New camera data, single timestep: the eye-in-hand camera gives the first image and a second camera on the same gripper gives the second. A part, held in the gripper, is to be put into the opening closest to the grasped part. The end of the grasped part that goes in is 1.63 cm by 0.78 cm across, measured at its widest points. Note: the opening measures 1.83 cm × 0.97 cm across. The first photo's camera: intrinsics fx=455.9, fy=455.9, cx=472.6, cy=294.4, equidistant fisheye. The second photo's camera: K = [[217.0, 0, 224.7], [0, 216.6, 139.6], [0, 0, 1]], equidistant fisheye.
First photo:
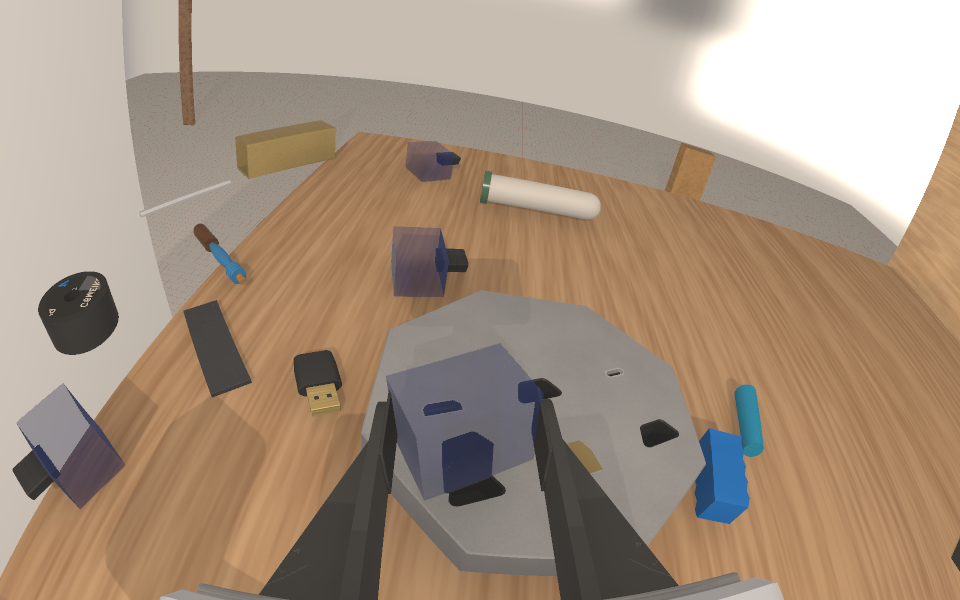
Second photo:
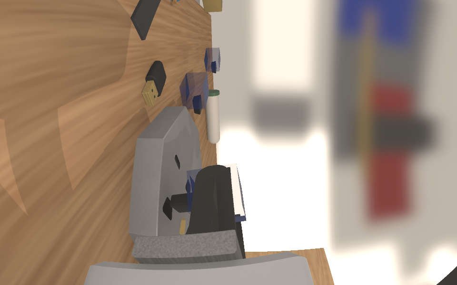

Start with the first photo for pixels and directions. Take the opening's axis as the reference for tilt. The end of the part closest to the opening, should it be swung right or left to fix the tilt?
It should be swung left.

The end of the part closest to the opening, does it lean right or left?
It leans right.

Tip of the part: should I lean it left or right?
Left.

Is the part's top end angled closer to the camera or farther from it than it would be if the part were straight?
It's angled farther from the camera.

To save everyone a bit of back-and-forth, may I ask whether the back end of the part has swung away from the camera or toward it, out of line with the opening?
Away

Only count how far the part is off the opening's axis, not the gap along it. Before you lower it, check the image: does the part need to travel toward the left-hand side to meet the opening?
No

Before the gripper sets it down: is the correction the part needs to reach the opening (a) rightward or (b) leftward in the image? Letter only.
a

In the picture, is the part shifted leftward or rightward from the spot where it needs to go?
It's shifted leftward.

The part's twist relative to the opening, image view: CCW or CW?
CCW
